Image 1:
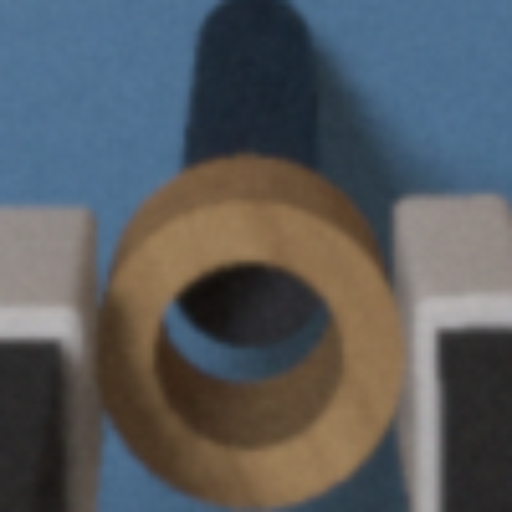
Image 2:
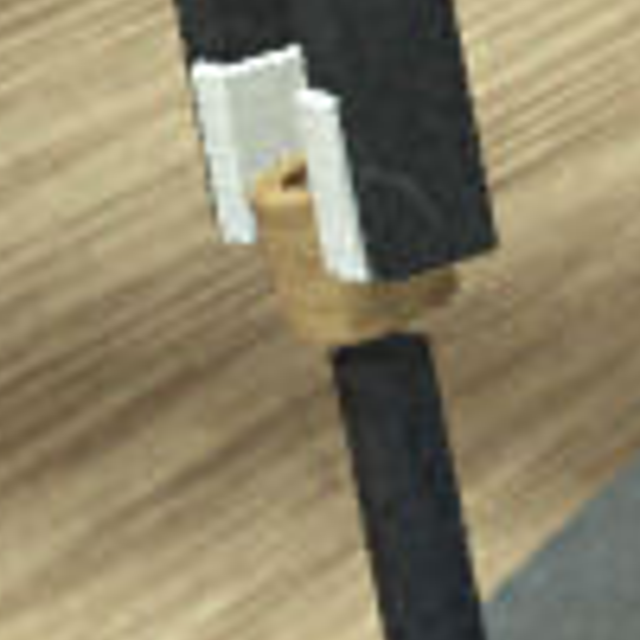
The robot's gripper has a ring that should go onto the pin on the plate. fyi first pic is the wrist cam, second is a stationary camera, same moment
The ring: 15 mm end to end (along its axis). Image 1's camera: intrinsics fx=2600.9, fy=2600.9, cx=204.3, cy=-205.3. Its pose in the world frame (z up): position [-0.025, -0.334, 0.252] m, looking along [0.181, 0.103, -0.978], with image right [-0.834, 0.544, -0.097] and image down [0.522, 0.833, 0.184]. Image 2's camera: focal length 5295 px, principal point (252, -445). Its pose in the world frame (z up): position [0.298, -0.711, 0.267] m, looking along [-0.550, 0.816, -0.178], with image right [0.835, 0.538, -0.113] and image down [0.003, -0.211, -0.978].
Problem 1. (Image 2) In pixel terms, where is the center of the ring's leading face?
(375, 310)

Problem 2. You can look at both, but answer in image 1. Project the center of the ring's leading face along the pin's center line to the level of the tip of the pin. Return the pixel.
(247, 276)

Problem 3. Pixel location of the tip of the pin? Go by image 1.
(247, 272)

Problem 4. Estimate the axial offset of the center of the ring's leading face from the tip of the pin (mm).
4

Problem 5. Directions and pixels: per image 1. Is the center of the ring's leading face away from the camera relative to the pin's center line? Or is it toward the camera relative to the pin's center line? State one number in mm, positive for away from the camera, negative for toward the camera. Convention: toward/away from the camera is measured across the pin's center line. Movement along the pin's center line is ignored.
0

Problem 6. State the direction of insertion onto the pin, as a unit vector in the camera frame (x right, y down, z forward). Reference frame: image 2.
[0.18, 0.97, 0.13]

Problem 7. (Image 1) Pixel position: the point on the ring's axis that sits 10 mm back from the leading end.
(248, 333)

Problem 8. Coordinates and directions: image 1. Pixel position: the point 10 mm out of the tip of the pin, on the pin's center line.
(245, 325)

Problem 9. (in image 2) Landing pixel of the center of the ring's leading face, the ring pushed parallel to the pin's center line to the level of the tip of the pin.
(382, 347)

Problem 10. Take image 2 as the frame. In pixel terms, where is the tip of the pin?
(380, 348)

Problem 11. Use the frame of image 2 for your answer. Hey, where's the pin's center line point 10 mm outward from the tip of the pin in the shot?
(362, 252)

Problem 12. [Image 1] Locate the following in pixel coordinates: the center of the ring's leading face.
(247, 296)

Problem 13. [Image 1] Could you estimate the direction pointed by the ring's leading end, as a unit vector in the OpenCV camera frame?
[0.01, -0.03, 1.00]

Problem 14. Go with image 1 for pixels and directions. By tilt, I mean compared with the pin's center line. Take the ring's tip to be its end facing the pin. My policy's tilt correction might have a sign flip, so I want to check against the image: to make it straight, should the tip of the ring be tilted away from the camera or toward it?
The tip should be tilted toward the camera.

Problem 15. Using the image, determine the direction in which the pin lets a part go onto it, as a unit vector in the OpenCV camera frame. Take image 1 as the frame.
[0.03, -0.14, 0.99]

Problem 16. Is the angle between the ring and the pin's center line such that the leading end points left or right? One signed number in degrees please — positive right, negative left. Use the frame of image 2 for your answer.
+6

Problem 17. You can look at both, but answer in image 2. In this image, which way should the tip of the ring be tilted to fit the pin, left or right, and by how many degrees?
Left, 6 degrees
